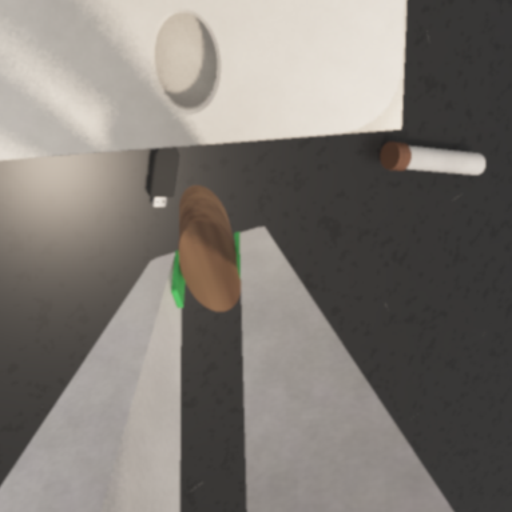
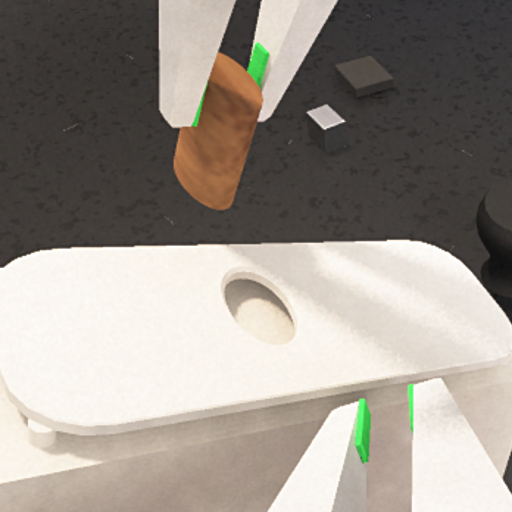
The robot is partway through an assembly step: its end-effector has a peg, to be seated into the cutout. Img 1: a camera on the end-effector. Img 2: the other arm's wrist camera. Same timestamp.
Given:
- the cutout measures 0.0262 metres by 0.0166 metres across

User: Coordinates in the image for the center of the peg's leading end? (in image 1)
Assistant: (204, 222)
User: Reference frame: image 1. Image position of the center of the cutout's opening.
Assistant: (185, 63)
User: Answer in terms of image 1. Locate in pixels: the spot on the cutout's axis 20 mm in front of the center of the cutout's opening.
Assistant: (183, 83)
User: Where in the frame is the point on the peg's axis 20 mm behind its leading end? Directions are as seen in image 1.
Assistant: (208, 247)
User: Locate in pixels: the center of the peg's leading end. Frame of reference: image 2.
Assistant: (203, 180)
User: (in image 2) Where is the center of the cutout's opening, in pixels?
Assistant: (261, 303)
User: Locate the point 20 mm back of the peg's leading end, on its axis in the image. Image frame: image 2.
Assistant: (217, 123)
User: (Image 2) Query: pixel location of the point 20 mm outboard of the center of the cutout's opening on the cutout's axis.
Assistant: (283, 239)
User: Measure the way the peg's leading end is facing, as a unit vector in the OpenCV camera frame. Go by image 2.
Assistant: [-0.38, 0.59, 0.71]
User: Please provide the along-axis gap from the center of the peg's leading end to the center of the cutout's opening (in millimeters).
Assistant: 4.9
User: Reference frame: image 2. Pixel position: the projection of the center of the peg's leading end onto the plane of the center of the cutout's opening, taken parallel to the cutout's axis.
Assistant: (200, 194)
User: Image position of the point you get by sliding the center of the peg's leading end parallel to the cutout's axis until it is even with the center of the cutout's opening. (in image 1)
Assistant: (204, 214)
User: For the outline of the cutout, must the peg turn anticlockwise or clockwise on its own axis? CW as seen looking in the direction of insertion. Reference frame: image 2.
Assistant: Clockwise
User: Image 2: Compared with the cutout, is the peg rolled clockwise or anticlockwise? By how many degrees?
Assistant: 14 degrees anticlockwise
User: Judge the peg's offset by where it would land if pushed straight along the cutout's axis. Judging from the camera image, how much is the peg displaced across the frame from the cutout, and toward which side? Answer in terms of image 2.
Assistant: 22.3 mm toward the left
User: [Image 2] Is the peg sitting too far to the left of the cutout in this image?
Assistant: Yes
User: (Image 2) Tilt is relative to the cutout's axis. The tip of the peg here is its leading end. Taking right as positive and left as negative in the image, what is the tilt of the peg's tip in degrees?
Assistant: -2°
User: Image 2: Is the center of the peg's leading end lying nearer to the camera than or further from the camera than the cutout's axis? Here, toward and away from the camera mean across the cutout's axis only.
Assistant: Further
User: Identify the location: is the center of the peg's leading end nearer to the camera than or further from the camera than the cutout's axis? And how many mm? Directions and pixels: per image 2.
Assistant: 39.1 mm further
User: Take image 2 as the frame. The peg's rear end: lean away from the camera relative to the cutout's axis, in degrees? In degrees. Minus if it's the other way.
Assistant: -10
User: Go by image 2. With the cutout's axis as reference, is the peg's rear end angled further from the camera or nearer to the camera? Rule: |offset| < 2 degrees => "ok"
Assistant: Nearer
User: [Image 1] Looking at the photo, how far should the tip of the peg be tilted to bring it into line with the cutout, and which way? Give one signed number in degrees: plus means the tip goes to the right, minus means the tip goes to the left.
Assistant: 2°
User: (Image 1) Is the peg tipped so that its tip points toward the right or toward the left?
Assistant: Its tip points toward the left.
